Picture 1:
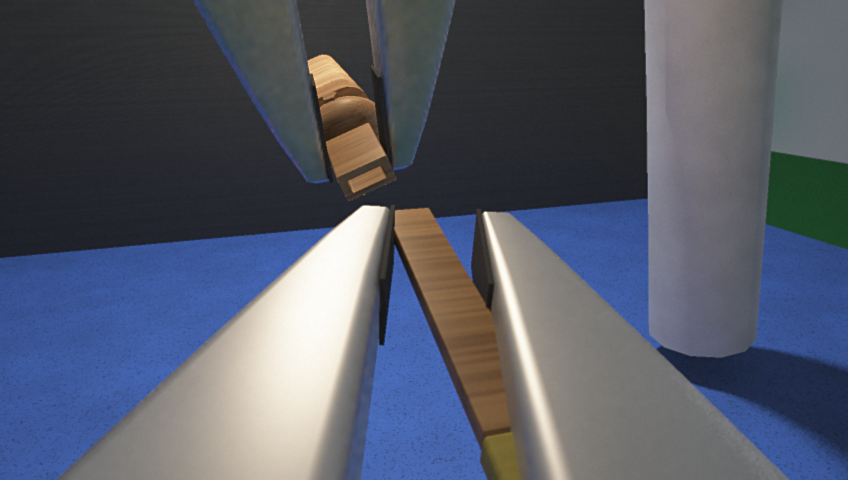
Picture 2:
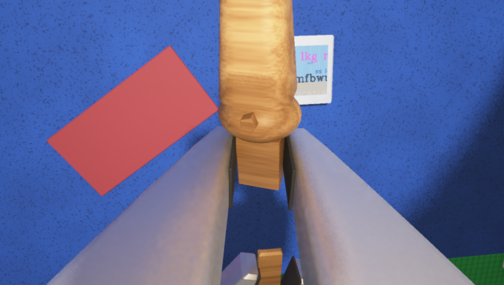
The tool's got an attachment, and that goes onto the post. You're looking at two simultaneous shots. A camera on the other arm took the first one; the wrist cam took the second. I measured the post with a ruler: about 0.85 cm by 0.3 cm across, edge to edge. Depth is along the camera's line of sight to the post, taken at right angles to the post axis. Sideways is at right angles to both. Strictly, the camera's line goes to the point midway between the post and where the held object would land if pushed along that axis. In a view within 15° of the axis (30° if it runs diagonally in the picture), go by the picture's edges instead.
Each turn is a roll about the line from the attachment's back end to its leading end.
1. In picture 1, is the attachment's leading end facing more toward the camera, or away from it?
toward
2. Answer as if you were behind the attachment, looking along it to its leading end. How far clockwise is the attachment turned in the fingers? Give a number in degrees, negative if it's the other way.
15
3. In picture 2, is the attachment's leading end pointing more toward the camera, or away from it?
away
